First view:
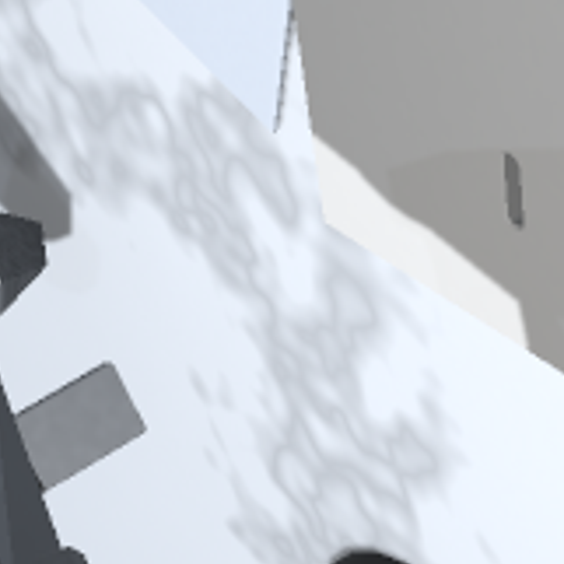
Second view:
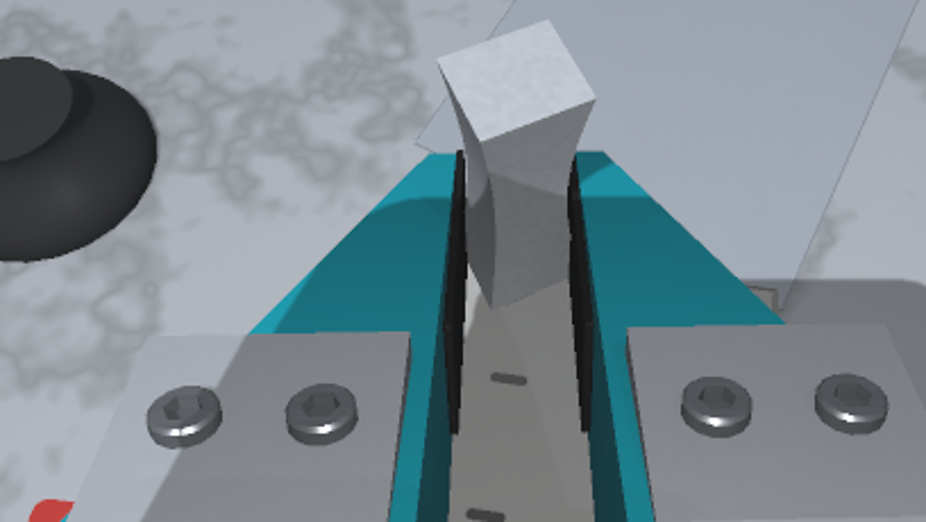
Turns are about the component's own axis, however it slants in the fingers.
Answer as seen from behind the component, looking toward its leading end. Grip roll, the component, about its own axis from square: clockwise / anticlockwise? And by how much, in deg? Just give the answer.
24° anticlockwise
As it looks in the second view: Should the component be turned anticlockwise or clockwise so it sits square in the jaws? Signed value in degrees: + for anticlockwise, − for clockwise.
-24
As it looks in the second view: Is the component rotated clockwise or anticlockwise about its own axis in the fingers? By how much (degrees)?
24° anticlockwise
